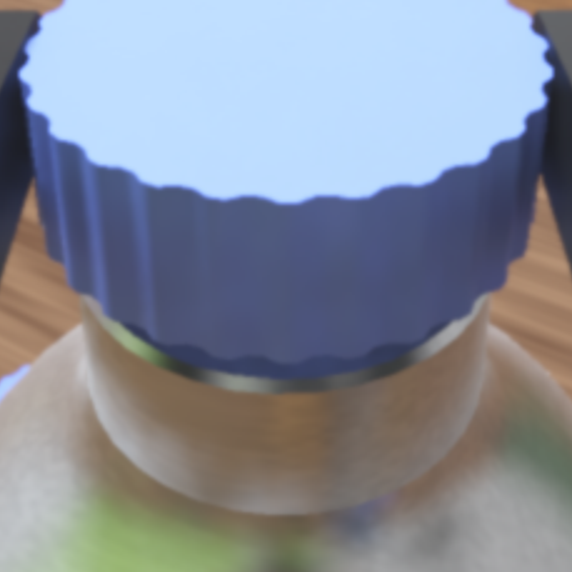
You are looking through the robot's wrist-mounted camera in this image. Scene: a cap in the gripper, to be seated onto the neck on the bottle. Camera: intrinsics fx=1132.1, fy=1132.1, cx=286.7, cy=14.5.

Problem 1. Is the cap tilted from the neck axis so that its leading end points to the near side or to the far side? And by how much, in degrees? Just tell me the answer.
0°

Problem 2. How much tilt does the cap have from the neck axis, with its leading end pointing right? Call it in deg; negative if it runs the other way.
0

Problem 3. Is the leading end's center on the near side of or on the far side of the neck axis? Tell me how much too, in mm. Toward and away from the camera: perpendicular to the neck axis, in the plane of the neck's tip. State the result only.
2.7 mm to the near side

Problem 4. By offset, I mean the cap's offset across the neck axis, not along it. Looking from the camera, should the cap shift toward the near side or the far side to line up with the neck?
Far side
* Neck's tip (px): (285, 231)
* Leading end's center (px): (286, 185)
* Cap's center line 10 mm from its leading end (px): (286, 91)
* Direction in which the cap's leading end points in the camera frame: [0.00, 0.89, 0.46]
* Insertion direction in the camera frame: [0.00, 0.89, 0.46]
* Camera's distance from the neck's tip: 11.1 cm
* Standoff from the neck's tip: 7.3 mm
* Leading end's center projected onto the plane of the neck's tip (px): (286, 249)
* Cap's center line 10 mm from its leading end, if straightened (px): (286, 91)
